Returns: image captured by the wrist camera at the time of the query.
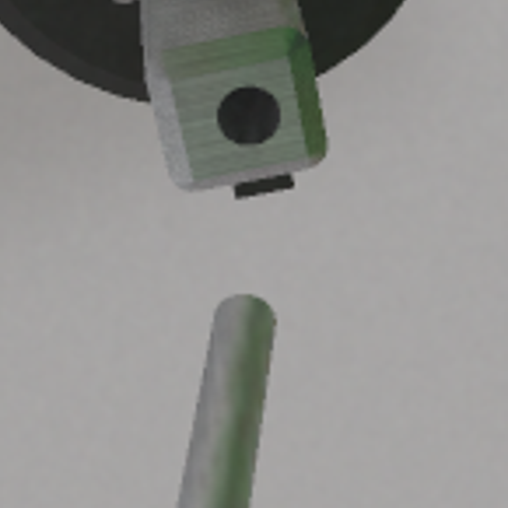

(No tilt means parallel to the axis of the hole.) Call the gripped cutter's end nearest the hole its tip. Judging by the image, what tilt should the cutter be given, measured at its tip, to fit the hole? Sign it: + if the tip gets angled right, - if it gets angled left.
-10°
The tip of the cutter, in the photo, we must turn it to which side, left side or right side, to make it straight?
left
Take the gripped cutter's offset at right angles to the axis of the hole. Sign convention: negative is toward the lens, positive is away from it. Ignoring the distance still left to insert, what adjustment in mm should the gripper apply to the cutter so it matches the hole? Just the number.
-12.0
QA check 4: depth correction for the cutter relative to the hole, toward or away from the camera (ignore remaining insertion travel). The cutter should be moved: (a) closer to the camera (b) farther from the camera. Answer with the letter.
a
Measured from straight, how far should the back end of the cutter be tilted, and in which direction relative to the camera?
2°, toward the camera
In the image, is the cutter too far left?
Yes
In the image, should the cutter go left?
No
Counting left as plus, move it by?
-3.8 mm
